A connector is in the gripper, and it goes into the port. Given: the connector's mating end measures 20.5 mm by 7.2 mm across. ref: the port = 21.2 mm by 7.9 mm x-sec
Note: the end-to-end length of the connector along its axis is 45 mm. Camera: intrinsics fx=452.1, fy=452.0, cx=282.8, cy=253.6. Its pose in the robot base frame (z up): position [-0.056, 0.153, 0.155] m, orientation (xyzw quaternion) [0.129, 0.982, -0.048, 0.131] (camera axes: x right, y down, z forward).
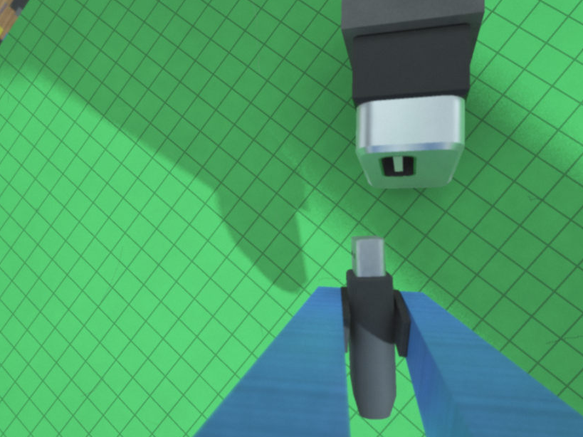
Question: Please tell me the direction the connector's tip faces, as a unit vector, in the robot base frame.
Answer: [-0.24, -0.96, 0.15]
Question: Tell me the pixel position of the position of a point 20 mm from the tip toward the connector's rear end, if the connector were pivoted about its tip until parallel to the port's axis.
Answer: (365, 314)
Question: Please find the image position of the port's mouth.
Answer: (398, 167)
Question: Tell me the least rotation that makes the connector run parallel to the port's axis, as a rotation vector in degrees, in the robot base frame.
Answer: [8, -2, -2]
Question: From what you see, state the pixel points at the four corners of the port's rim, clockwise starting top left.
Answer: (380, 157), (414, 155), (413, 175), (384, 176)
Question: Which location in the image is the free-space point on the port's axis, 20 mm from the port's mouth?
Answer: (397, 242)
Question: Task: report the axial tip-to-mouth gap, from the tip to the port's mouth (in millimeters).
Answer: 19
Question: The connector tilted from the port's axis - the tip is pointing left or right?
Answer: left
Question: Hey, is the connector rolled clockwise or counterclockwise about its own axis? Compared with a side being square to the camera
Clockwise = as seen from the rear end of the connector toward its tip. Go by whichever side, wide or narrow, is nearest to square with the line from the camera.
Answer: clockwise
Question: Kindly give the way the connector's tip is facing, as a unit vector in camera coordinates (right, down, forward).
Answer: [-0.05, -1.00, -0.08]
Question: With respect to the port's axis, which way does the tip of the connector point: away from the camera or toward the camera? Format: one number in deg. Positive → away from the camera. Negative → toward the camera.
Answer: -8.3
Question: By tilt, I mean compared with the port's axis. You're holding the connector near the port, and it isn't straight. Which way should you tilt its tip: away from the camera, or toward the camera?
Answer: away
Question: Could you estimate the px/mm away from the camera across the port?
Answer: 0.9
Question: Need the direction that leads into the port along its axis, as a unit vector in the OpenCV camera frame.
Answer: [0.03, -1.00, 0.06]
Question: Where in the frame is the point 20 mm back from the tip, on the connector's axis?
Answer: (369, 313)
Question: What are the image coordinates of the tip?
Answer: (366, 237)
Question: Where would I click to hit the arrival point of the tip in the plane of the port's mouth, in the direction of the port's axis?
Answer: (367, 164)
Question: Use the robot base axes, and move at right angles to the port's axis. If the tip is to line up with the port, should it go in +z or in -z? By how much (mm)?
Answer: 4 mm -z
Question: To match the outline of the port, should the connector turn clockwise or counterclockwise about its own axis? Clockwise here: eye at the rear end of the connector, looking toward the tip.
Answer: counterclockwise
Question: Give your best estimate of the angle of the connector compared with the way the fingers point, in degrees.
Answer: 78.5
